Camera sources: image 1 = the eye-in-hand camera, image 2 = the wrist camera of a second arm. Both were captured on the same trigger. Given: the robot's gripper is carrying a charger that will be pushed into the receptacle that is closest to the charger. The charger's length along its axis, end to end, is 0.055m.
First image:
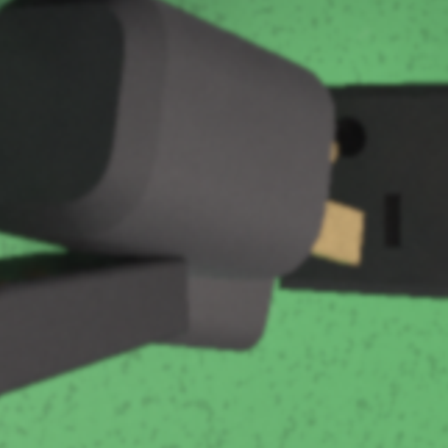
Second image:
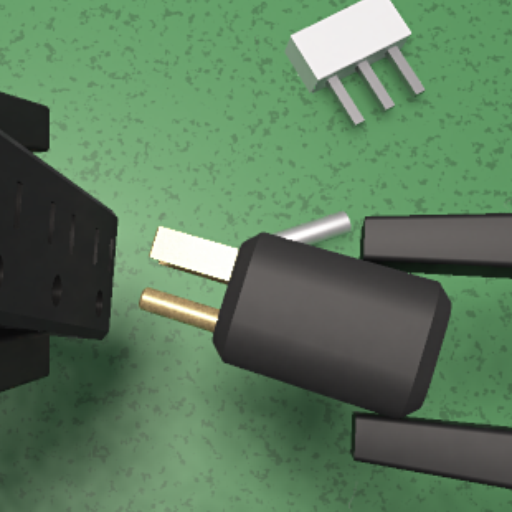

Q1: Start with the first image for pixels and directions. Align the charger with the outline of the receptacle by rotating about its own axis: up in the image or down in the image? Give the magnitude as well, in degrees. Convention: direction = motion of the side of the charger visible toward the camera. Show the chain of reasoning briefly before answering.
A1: Across its leading end, its midline runs from (310, 261) to (323, 135)
Matched to the receptacle, that would run from (310, 261) to (323, 135)
So it's rolled about 0°
Answer: 0°
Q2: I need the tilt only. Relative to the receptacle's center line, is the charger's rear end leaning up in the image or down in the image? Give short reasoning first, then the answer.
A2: Leading end at (316, 197)
50 mm back along its center line: (69, 113)
If it were straight, that would be at (78, 227)
The difference has a component of 114.5 px up in the image
At about 9.77 px/mm, that's 114.5 / 9.77 = 11.7 mm
Its rear end leans asin(11.7 / 50) = 14° that way, so its leading end points down in the image
Answer: Up
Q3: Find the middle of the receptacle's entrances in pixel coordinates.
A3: (348, 180)
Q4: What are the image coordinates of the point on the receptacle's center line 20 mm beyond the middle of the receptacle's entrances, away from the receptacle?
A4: (273, 188)
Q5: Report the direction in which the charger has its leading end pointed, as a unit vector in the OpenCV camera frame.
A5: [0.57, 0.22, 0.79]
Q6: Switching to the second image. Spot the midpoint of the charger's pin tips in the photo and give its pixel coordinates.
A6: (150, 269)
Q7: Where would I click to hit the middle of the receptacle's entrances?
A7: (101, 275)
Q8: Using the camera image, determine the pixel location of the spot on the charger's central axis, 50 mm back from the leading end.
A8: (404, 347)
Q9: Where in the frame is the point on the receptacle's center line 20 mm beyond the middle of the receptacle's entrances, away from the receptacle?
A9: (198, 281)
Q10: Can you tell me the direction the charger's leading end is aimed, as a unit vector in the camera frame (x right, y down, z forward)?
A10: [-0.92, -0.28, 0.29]
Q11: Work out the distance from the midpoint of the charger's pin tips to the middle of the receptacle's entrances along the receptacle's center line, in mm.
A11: 10.3 mm
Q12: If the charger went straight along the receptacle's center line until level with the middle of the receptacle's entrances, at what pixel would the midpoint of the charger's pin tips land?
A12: (101, 266)
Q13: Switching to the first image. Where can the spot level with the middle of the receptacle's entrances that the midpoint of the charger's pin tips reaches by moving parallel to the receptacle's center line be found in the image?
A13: (354, 193)
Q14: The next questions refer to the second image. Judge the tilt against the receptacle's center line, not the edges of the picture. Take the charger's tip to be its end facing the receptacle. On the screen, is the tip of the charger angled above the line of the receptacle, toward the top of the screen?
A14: Yes
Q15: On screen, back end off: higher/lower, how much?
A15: Lower, 14°
